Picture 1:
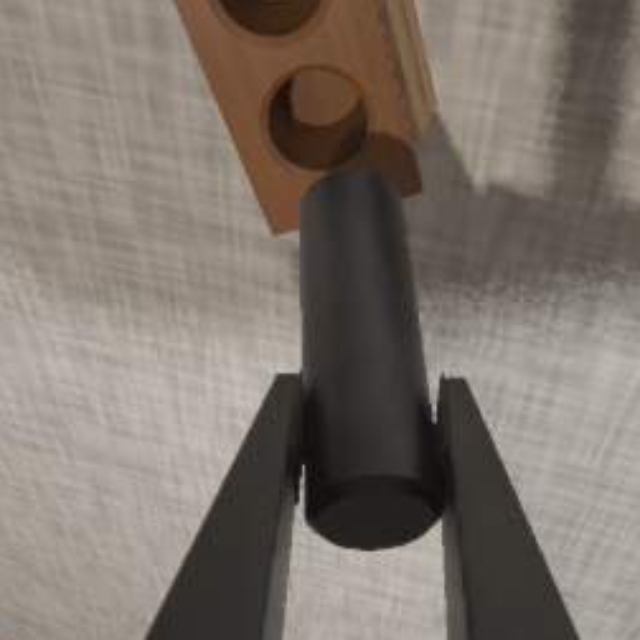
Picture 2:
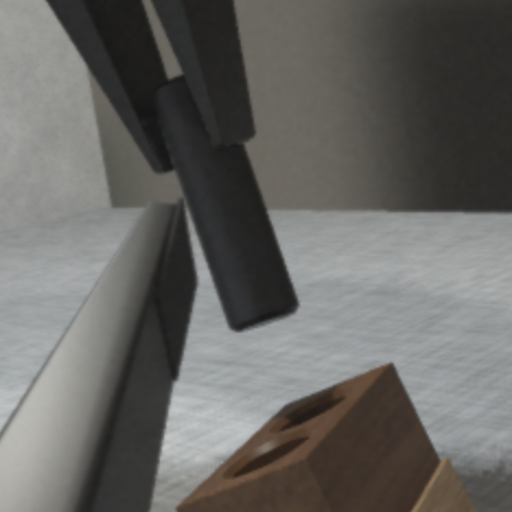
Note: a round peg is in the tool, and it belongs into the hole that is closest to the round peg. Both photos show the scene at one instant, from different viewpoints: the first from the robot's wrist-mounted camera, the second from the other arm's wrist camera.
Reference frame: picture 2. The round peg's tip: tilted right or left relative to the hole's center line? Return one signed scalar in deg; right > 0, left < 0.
-7.6
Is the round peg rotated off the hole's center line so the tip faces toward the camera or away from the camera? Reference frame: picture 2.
toward
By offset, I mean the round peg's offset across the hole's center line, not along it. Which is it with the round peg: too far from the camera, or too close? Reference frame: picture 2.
Too far from the camera, 9.8 mm.
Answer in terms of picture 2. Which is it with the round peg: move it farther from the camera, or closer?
Move it closer to the camera, 9.8 mm.
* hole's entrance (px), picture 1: (318, 126)
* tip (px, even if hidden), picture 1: (351, 208)
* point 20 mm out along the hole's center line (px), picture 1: (318, 160)
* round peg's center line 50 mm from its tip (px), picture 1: (364, 377)
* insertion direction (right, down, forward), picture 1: [-0.07, -0.69, 0.72]
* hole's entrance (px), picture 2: (310, 410)
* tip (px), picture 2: (266, 322)
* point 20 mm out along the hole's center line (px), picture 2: (282, 353)
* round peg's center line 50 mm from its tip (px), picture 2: (216, 176)
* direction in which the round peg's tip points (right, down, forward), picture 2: [0.33, 0.94, -0.03]
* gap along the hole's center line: 30.0 mm
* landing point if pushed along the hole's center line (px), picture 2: (308, 405)
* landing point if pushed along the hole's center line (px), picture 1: (346, 153)
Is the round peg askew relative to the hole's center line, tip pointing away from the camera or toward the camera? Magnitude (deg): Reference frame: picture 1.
toward, 11.4°
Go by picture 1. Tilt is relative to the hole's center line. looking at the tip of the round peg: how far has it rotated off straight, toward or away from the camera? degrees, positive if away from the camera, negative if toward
-11.4°
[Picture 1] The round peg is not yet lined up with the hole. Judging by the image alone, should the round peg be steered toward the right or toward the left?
Toward the left
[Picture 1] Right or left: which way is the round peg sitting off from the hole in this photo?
right
